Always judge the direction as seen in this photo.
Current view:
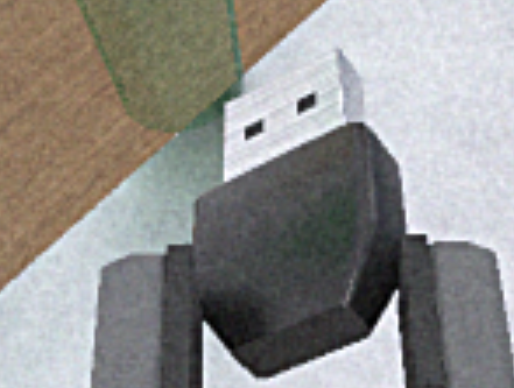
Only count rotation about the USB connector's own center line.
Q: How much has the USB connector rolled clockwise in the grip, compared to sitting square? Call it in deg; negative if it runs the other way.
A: -31
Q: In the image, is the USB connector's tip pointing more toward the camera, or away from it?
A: Away
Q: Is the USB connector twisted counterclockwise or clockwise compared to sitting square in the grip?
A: Counterclockwise
